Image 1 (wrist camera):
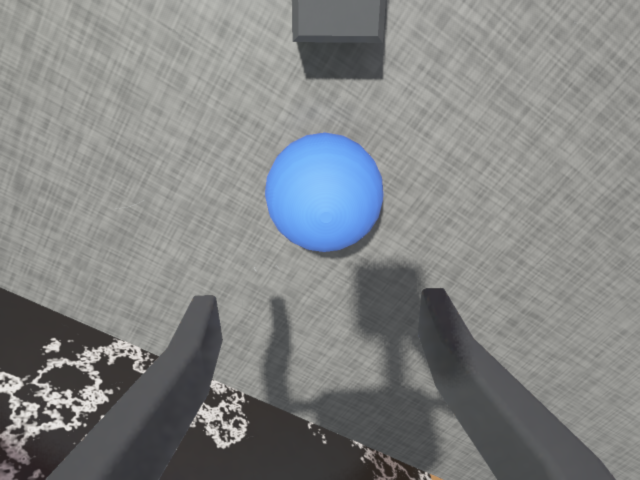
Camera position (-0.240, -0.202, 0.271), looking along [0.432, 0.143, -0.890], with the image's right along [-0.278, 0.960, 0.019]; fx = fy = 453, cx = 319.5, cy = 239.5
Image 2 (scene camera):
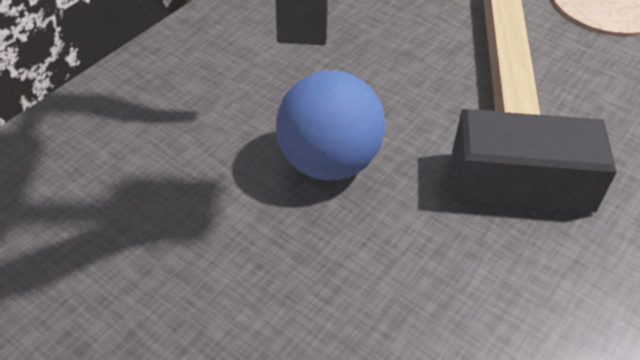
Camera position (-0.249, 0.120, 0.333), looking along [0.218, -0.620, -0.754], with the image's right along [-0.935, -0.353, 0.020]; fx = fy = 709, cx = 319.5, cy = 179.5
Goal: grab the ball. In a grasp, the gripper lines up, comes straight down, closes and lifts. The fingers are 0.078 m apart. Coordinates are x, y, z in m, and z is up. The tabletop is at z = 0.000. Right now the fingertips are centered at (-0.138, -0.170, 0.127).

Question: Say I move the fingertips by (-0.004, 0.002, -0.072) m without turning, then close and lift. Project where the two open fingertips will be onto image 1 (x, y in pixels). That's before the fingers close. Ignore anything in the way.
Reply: (248, 230) and (396, 226)

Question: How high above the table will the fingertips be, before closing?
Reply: 0.055 m

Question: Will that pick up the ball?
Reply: No

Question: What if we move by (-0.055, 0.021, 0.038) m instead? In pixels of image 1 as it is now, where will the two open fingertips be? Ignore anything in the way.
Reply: (308, 260) and (597, 251)

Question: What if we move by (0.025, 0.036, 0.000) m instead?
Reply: (293, 384) and (476, 378)
